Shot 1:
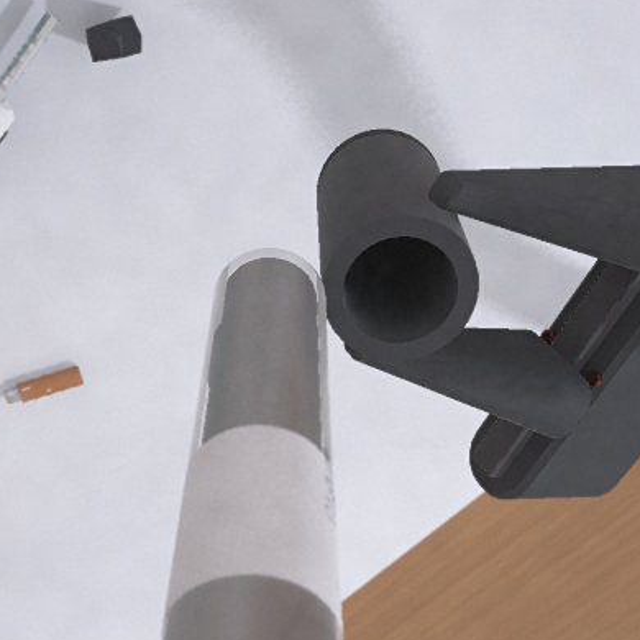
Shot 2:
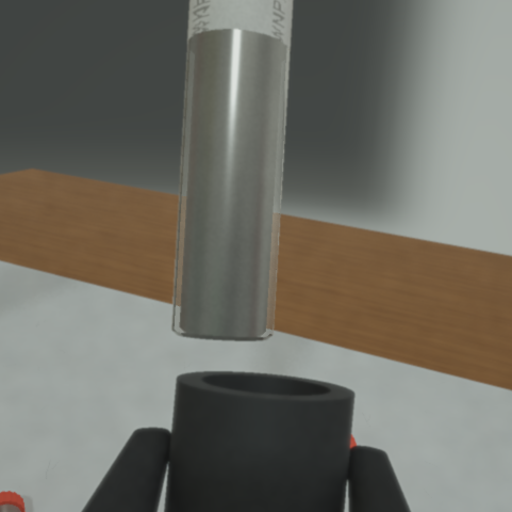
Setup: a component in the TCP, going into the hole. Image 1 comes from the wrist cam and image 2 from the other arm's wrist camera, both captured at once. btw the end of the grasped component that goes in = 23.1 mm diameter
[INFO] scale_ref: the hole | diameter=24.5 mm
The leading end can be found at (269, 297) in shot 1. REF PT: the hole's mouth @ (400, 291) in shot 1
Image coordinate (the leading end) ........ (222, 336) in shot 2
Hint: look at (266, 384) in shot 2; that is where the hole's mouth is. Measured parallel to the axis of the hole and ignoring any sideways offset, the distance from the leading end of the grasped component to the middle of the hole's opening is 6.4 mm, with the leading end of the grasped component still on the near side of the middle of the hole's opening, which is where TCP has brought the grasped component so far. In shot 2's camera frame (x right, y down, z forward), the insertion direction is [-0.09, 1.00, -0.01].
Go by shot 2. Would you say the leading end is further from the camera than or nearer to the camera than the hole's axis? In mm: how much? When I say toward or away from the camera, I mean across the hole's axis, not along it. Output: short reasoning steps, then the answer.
Shot 2: leading end at (222, 336), hole at (266, 384)
Shot 1: leading end at (269, 297), hole at (400, 291)
Let g be the gap along the axis, d the offset away from shot 2's camera, and s the offset to the right in shot 2
s ≈ -9.8 mm
In shot 2 it looks 9.8 mm out along the axis: 0.99 g + 0.13 d + 0.01 s = 9.8
In shot 1 it looks -26.4 mm across the axis (right is positive): -0.79 d + 0.62 s = -26.4
Solving: g = 6.6 mm, d = 25.7 mm
=> Further, 25.7 mm

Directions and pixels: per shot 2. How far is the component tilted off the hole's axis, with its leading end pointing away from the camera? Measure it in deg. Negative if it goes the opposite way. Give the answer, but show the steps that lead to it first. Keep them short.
If it were straight, the component would be seen about 86° from end-on
It's seen about 85° from end-on
Its rear end leans 86 - 85 = 1° nearer to the camera, so its leading end points further from the camera
=> 1

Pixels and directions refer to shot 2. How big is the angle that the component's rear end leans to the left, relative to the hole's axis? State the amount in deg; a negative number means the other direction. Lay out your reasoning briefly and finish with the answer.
Leading end at (222, 336)
50 mm back along its center line: (235, 116)
If it were straight, that would be at (242, 117)
The difference has a component of 7.6 px to the left
At about 4.41 px/mm, that's 7.6 / 4.41 = 1.7 mm
Its rear end leans asin(1.7 / 50) = 2° that way, so its leading end points to the right
=> 2
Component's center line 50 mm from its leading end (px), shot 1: (262, 432)
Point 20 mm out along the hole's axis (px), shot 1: (408, 333)
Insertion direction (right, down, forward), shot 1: [0.03, -0.55, 0.84]
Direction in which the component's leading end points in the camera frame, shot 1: [0.03, -0.58, 0.81]
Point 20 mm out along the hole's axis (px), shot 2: (275, 278)
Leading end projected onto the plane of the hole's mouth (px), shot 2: (219, 364)
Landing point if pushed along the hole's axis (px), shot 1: (270, 285)

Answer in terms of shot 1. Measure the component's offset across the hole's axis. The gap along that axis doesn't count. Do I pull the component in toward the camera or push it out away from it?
Push it out away from the camera, 4.2 mm.
